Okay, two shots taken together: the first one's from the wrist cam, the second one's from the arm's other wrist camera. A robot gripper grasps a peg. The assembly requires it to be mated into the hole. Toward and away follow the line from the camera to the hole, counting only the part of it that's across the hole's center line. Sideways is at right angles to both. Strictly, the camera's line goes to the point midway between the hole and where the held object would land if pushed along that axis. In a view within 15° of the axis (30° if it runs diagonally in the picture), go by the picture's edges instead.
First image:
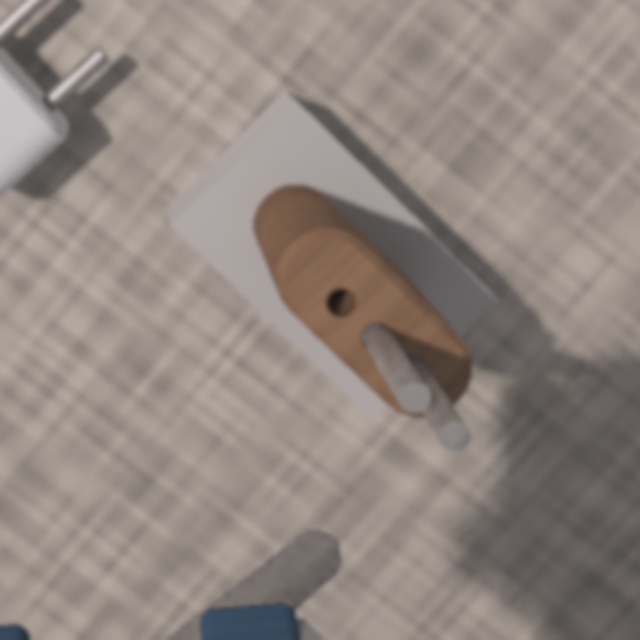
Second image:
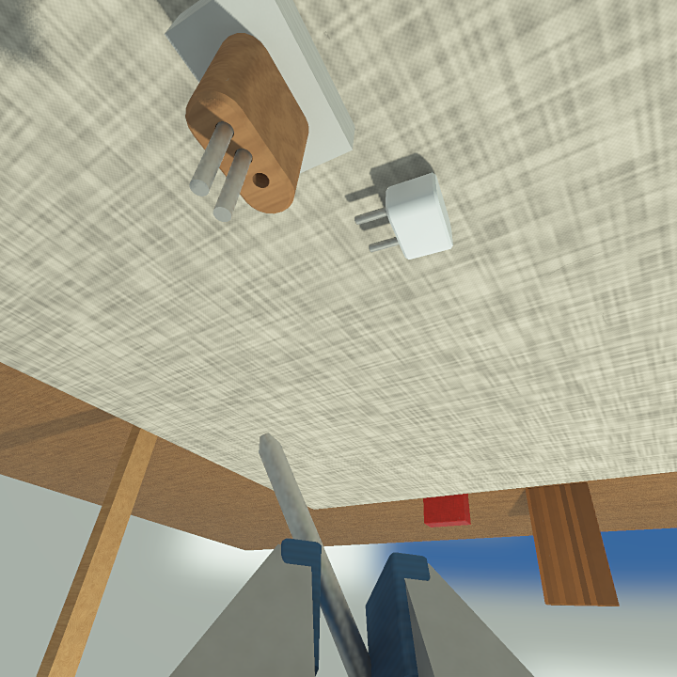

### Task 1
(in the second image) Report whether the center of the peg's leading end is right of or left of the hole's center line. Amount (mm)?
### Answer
16.6 mm right
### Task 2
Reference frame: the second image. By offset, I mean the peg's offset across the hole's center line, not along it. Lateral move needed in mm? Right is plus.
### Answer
-16.6 mm
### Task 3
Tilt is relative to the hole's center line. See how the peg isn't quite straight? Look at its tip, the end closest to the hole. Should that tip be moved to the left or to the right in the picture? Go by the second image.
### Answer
Right
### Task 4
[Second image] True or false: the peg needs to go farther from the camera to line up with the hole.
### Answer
False
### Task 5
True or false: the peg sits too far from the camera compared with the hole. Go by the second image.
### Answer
True
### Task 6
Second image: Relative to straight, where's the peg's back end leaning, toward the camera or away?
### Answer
It's leaning away from the camera.
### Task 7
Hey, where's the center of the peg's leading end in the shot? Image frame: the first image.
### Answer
(330, 544)
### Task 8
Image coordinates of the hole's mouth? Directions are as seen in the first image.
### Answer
(341, 302)
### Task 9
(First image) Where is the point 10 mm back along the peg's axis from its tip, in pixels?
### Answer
(288, 579)
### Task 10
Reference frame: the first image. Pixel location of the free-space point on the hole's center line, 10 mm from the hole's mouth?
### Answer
(351, 320)
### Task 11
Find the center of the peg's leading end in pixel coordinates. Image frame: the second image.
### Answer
(264, 434)
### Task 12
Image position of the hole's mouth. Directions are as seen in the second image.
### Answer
(260, 180)
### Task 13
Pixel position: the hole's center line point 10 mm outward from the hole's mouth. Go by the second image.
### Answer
(255, 199)
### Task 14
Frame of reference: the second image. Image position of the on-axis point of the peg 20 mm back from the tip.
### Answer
(300, 524)
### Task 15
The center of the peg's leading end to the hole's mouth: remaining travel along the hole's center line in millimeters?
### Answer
84.3 mm
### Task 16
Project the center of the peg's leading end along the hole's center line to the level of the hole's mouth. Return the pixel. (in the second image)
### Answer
(309, 198)
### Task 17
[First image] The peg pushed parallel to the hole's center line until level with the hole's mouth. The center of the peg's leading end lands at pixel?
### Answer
(250, 297)
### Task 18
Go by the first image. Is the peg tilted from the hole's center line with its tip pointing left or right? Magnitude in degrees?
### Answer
27 degrees right
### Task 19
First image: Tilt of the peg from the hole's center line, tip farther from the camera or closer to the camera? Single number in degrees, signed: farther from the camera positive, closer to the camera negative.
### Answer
+22
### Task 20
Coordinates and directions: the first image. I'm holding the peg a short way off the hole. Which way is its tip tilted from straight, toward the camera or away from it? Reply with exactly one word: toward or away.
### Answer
away
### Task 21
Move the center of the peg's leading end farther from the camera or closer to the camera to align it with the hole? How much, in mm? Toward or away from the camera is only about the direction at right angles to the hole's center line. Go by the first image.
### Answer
7.8 mm farther
